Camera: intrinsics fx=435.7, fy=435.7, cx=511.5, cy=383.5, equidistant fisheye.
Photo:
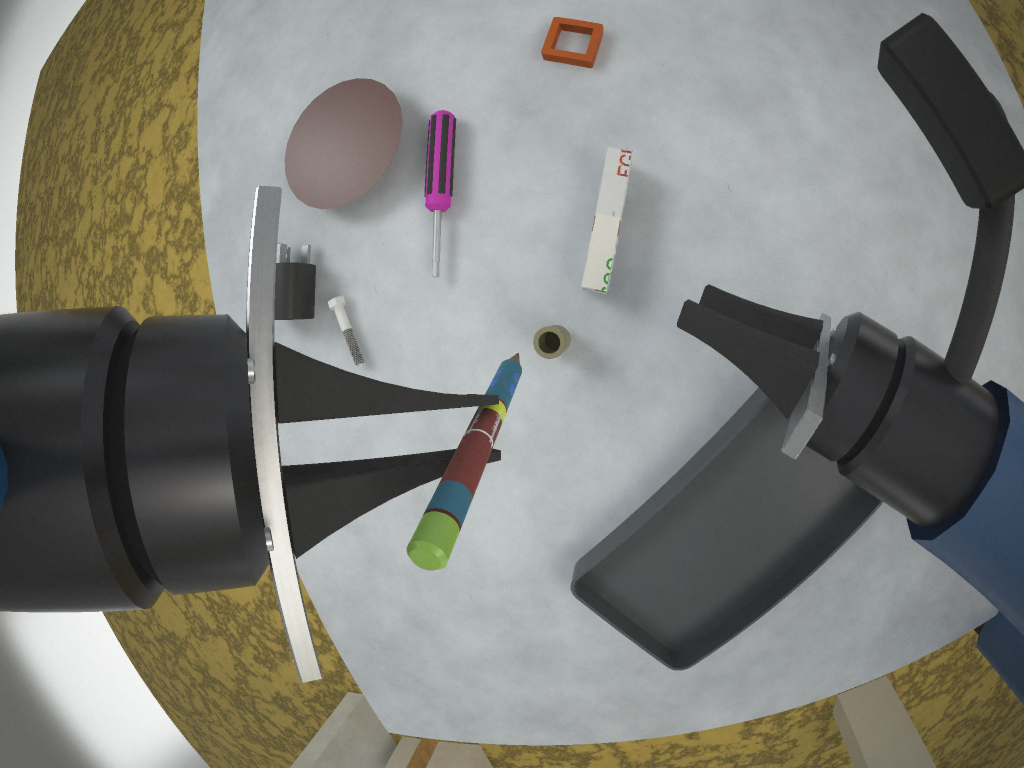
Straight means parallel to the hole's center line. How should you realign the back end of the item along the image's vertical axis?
Tilt it up

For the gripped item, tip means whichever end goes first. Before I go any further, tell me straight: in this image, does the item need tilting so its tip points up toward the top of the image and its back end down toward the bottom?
No

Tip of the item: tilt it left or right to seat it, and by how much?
Right by 2°

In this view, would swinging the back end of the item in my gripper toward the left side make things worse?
No

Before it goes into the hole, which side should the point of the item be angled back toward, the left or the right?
It should be angled back toward the right.

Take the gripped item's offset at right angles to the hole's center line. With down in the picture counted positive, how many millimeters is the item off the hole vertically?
-1.0 mm
